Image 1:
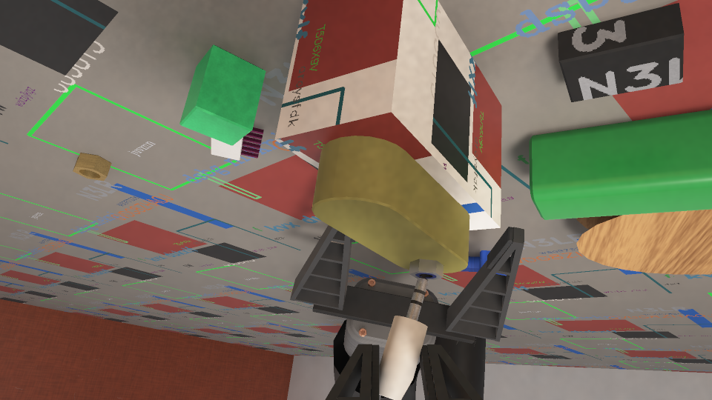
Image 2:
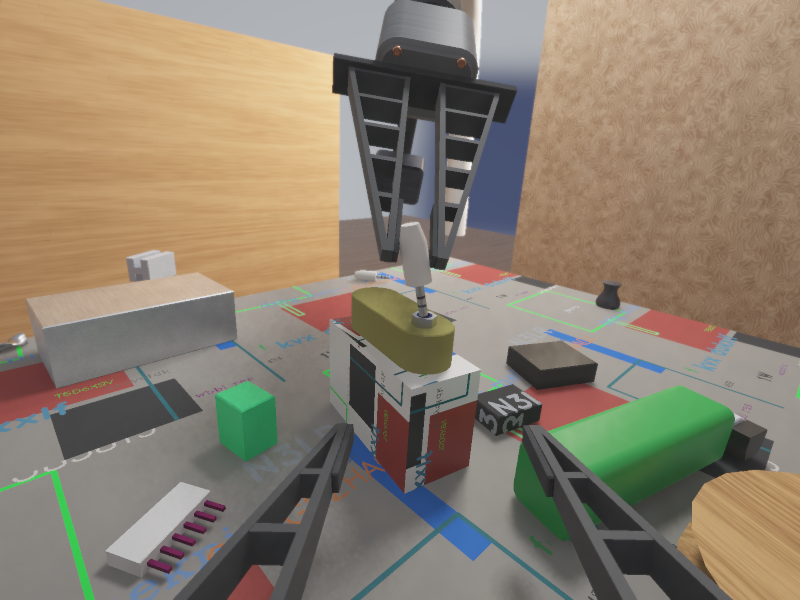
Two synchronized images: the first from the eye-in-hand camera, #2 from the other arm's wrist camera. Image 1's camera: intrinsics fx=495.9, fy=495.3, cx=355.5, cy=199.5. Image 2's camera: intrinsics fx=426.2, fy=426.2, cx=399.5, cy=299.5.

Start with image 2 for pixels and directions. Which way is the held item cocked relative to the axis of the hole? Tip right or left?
right

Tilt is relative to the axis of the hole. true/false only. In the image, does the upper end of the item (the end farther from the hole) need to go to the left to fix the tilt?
false
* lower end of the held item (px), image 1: (423, 278)
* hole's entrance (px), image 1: (426, 275)
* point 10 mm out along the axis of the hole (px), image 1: (423, 308)
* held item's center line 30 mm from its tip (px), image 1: (395, 374)
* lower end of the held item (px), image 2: (423, 315)
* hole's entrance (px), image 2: (424, 315)
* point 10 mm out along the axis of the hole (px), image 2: (426, 291)
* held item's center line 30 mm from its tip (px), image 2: (412, 241)
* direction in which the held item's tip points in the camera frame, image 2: [0.16, 0.93, 0.33]
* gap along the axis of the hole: 0 mm
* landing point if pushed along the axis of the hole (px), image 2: (423, 316)
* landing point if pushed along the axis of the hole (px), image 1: (423, 277)

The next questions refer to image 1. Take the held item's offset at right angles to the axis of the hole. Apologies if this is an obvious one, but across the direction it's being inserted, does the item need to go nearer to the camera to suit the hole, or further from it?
nearer

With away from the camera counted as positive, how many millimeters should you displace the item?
-2 mm
